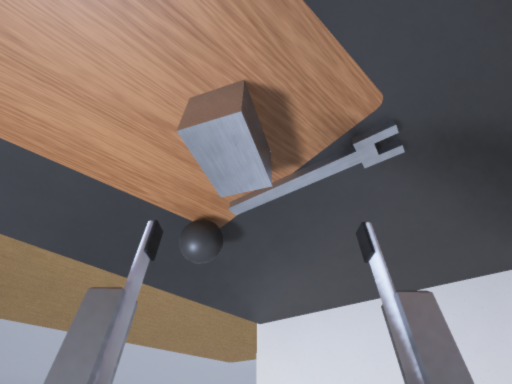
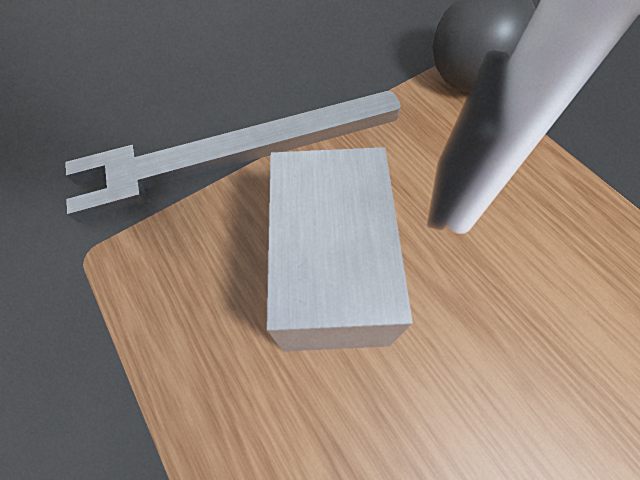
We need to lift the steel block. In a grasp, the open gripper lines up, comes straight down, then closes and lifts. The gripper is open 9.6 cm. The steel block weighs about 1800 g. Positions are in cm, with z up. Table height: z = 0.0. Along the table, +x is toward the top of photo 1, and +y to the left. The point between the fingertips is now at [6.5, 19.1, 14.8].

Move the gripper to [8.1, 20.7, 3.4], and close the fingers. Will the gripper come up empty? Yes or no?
Yes

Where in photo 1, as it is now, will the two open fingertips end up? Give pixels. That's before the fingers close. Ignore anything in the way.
[174, 87] and [302, 87]
